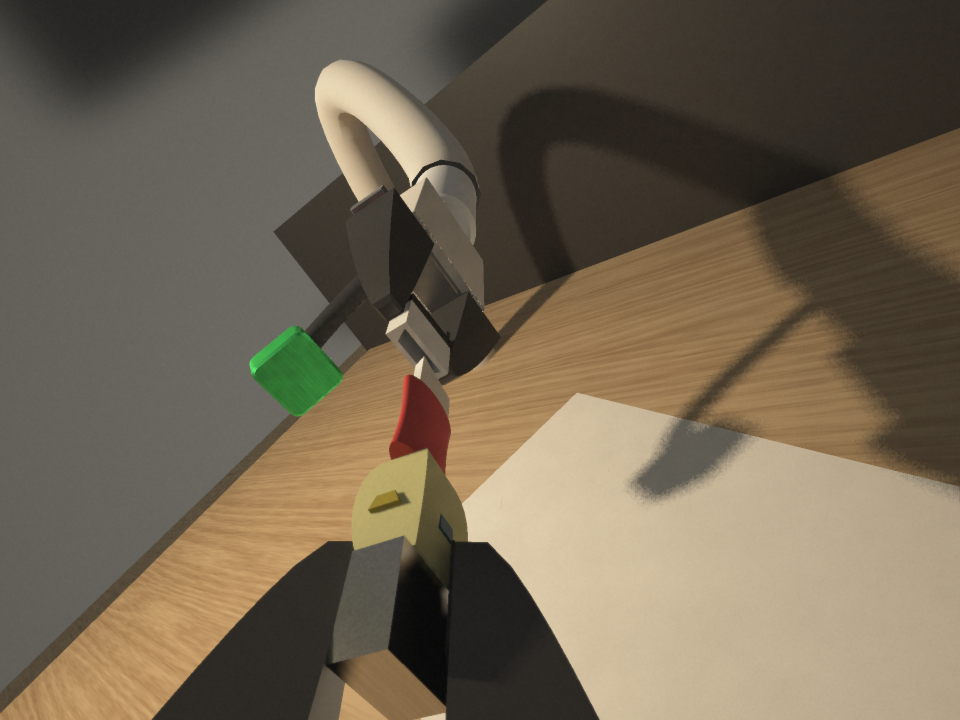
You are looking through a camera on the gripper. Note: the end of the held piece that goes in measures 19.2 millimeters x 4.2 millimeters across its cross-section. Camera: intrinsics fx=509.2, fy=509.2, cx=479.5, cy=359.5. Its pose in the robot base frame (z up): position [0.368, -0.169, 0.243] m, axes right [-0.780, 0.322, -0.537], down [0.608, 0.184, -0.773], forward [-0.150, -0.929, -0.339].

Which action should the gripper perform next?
Twist the held piece 9° counterclockwise, as seen from its back end. Shift the held piece 6.0 mm left and 5.8 mm towards the camera. Then guide it straight in.
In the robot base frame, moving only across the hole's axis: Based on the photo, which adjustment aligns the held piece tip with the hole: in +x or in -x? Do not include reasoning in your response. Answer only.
+x
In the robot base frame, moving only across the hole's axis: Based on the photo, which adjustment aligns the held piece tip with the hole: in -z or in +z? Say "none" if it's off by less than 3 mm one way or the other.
+z
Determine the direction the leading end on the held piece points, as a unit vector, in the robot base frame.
[-0.45, -0.88, 0.13]
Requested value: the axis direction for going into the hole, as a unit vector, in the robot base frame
[-0.45, -0.88, 0.13]
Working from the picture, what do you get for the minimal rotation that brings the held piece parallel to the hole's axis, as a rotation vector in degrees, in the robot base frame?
[0, 0, 0]
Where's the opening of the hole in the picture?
(417, 354)
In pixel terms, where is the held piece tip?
(431, 379)
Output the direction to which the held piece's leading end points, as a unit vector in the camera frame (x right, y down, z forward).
[0.00, -0.54, 0.84]
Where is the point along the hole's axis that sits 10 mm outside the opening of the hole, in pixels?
(414, 371)
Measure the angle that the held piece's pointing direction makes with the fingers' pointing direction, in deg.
0°
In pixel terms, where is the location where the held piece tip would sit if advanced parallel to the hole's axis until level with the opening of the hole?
(432, 371)
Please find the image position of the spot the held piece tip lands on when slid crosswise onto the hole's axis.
(416, 362)
